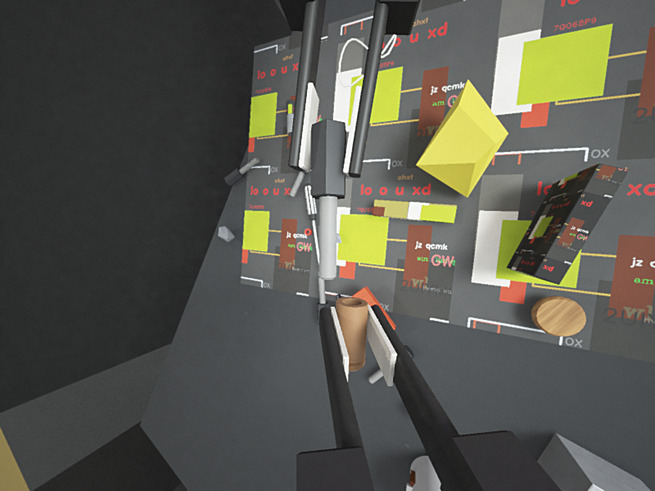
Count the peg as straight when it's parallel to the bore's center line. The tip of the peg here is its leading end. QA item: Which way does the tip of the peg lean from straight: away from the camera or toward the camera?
The tip leans 3° toward the camera.
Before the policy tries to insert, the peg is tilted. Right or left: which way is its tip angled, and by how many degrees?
Right, 2 degrees
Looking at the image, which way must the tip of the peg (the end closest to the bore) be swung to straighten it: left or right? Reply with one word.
left
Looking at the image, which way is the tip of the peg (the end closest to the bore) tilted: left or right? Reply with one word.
right
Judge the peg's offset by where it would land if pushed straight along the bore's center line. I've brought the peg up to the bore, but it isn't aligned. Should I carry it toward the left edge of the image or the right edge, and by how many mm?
The right edge, 13 mm
